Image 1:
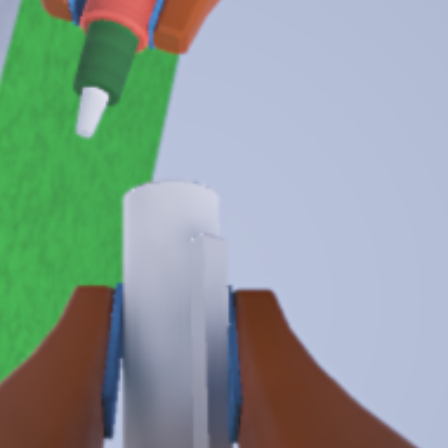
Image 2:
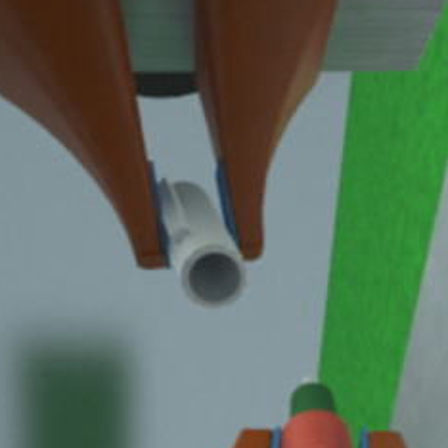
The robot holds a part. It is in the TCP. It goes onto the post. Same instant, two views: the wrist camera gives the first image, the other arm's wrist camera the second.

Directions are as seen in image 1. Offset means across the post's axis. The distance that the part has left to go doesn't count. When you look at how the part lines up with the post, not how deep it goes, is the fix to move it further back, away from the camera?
Yes

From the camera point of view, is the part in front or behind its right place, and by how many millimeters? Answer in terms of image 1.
In front, 18 mm

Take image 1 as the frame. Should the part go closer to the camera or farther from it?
Farther

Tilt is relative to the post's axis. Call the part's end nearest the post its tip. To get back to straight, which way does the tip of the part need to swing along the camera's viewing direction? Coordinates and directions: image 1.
Toward the camera

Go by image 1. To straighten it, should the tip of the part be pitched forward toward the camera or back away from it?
The tip should be pitched forward toward the camera.

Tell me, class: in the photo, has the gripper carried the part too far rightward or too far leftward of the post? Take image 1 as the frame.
It has carried it too far rightward.

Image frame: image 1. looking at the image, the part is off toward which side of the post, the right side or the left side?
the right side

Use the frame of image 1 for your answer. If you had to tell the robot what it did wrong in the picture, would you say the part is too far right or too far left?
I'd say it's too far right.

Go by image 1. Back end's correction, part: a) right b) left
b

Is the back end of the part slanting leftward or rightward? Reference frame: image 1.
It slants rightward.
